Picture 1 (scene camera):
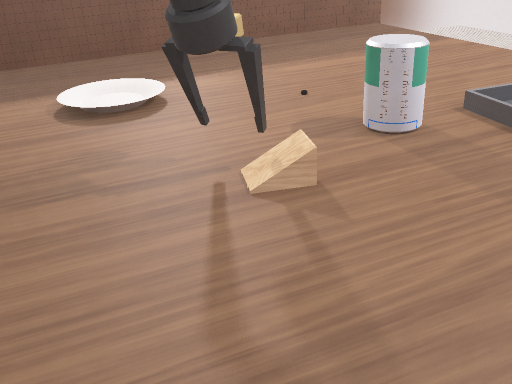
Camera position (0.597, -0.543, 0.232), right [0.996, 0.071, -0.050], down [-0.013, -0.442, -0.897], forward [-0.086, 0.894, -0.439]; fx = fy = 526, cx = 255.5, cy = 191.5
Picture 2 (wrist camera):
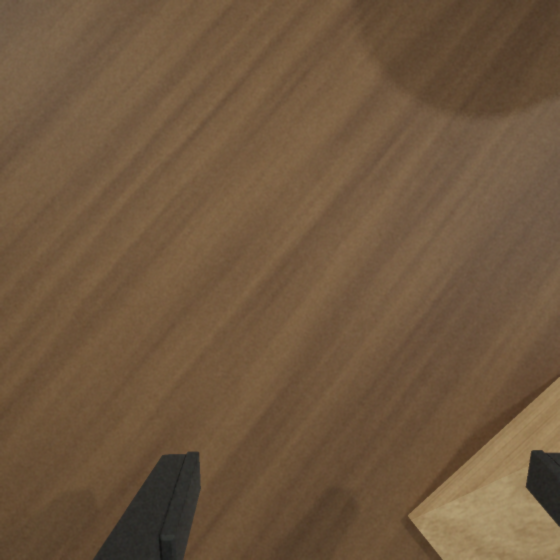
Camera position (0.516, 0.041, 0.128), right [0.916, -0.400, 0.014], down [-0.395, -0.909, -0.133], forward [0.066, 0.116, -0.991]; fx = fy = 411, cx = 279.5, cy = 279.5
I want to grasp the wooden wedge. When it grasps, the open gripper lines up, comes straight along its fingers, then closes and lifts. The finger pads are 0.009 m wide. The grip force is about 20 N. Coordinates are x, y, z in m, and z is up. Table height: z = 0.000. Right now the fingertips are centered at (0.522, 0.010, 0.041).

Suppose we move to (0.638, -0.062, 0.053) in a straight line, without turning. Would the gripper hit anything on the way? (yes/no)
no
